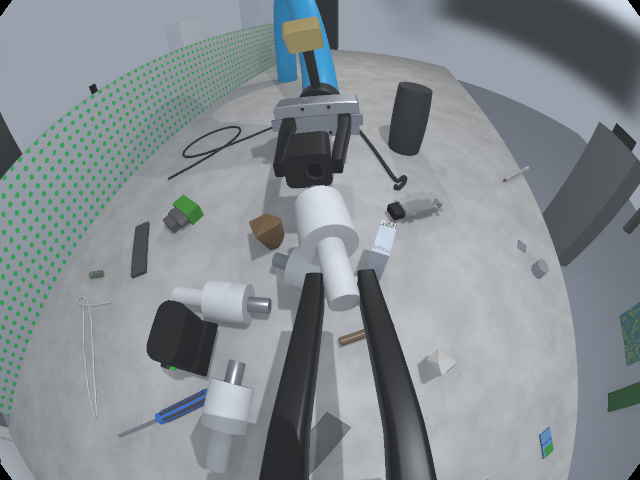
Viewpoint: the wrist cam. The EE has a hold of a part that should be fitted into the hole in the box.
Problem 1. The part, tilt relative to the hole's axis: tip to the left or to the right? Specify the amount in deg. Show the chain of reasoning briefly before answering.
Tip at (315, 191)
50 mm back along its center line: (326, 234)
If it were straight, that would be at (313, 236)
The difference has a component of 12.7 px to the right
At about 1.49 px/mm, that's 12.7 / 1.49 = 8.5 mm
Its back end leans asin(8.5 / 50) = 10° that way, so its tip points to the left
=> left, 10 deg

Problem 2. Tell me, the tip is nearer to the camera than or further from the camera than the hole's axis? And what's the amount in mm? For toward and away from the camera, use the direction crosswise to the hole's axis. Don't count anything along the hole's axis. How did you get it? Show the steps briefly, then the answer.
Tip at (315, 191), hole at (315, 171)
Gap along the axis ≈ 21.8 mm
Pushed straight in, it lands at (315, 177)
Its miss has a component of 6.1 px further from the camera
Scale that way ≈ 0.95 px/mm
Offset = 6.1 / 0.95 = 6.4 mm
=> further, 6.4 mm

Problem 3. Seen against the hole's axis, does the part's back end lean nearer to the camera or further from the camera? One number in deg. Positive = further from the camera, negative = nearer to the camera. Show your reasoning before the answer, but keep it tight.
Tip at (315, 191)
50 mm back along its center line: (326, 234)
If it were straight, that would be at (313, 236)
The difference has a component of 2.1 px nearer to the camera
At about 1.02 px/mm, that's 2.1 / 1.02 = 2.1 mm
Its back end leans asin(2.1 / 50) = 2° that way, so its tip points further from the camera
=> -2
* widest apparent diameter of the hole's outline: 17 px
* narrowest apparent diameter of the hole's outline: 14 px
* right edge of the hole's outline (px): (323, 171)
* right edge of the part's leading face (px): (323, 191)
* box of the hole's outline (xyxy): [306, 163, 323, 178]
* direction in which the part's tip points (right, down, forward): [-0.17, -0.71, 0.68]
